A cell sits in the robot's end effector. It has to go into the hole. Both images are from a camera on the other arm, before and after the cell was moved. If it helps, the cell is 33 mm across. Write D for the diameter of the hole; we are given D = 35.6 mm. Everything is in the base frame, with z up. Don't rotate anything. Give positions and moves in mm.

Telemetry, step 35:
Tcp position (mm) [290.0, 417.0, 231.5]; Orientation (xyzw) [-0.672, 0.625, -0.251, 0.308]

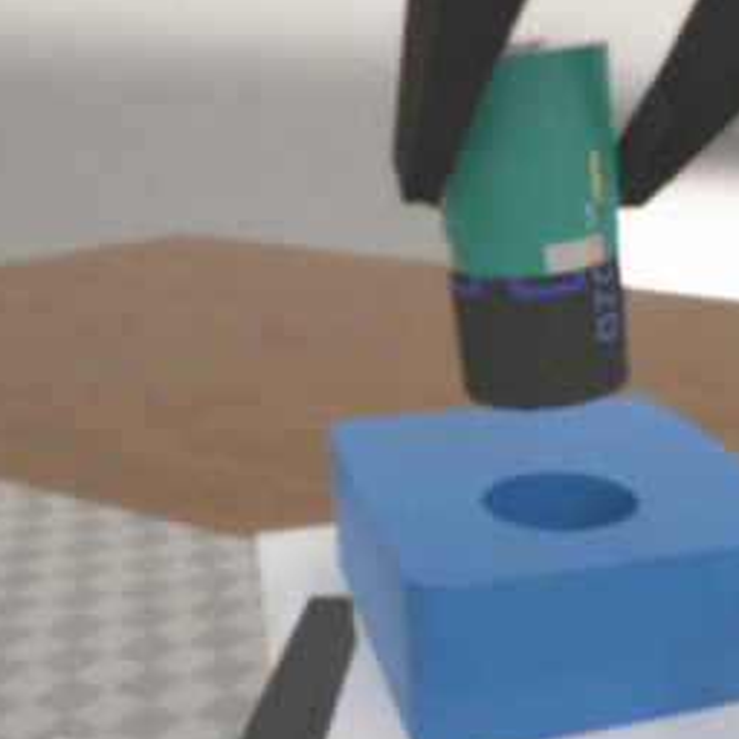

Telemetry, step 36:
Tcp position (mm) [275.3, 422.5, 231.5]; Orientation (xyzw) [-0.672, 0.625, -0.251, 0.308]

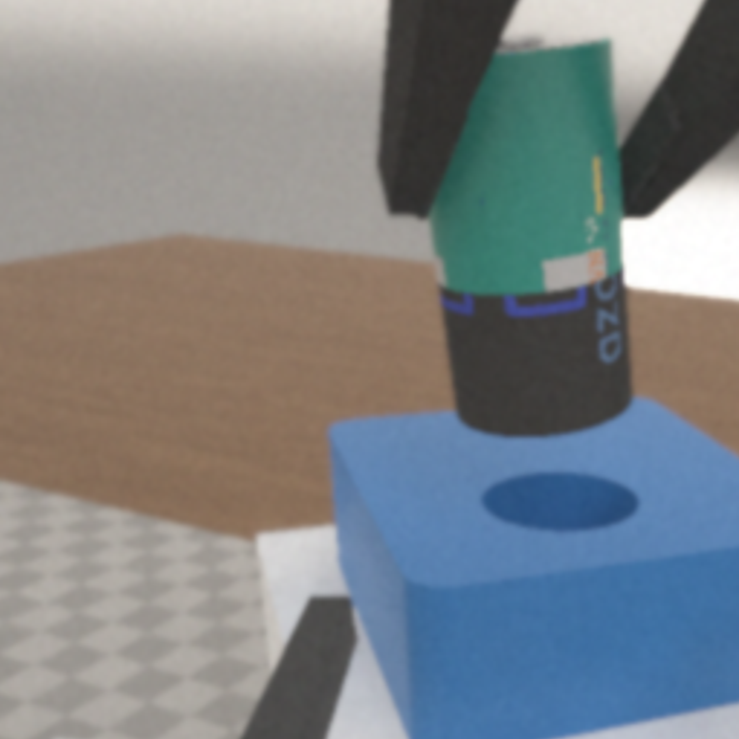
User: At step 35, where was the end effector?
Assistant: [290.0, 417.0, 231.5]
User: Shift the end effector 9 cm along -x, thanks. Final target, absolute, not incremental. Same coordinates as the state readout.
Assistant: [185.3, 422.5, 231.5]
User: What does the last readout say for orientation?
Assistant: [-0.672, 0.625, -0.251, 0.308]
